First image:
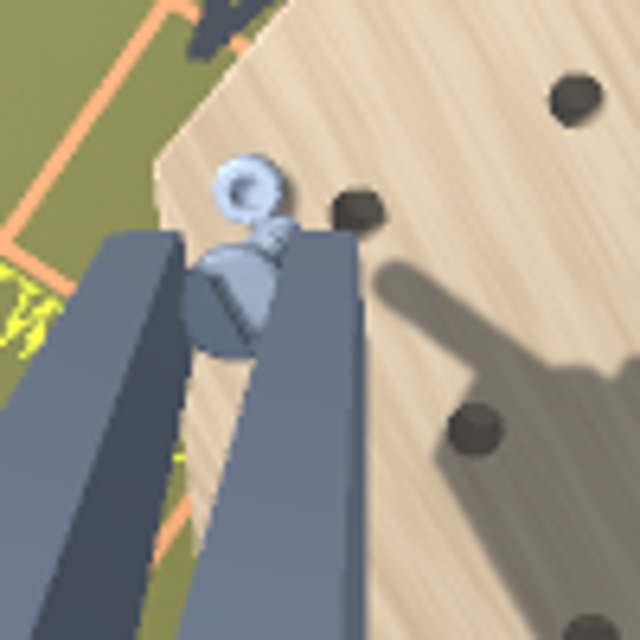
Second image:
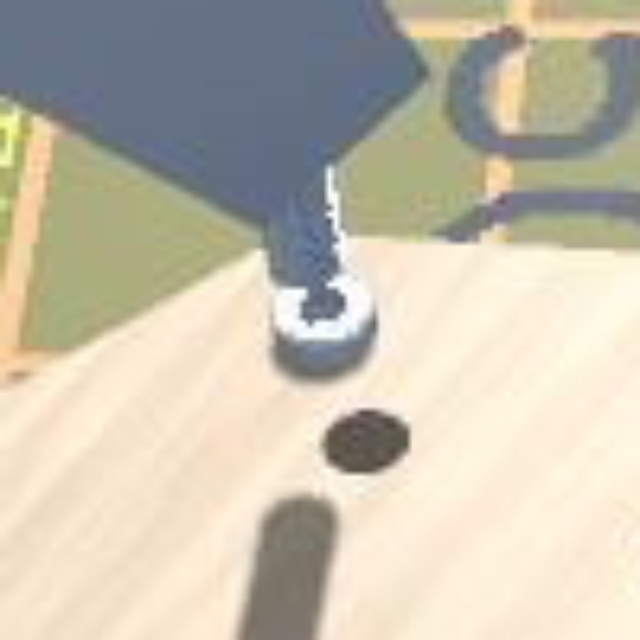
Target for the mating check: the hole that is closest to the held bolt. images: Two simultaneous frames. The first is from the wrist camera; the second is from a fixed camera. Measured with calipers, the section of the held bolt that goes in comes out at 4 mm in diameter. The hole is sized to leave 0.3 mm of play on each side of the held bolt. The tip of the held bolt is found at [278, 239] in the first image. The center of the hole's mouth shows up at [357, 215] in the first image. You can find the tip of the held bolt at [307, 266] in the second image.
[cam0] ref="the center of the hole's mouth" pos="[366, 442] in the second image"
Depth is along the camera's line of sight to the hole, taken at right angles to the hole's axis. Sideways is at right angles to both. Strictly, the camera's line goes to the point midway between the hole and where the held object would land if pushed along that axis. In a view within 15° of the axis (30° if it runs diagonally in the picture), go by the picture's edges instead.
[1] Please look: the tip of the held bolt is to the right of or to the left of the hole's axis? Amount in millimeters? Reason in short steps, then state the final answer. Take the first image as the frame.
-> Tip at [278, 239], hole at [357, 215]
Gap along the axis ≈ 8.8 mm
Pushed straight in, it lands at [298, 211]
Its miss has a component of 53.2 px to the left
Scale that way ≈ 12.9 px/mm
Offset = 53.2 / 12.9 = 4.1 mm
Answer: Left, 4.1 mm
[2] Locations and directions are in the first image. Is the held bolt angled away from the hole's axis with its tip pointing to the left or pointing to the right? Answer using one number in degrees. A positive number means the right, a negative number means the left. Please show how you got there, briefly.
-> Tip at [278, 239]
10 mm back along its center line: [254, 275]
If it were straight, that would be at [254, 275]
The difference has a component of 0.0 px to the right
At about 14.35 px/mm, that's 0.0 / 14.35 = 0.0 mm
Its rear end leans asin(0.0 / 10) = 0° that way
Answer: 0
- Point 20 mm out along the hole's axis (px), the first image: [318, 285]
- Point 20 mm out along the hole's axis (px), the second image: [317, 168]
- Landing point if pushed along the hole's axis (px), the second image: [328, 385]
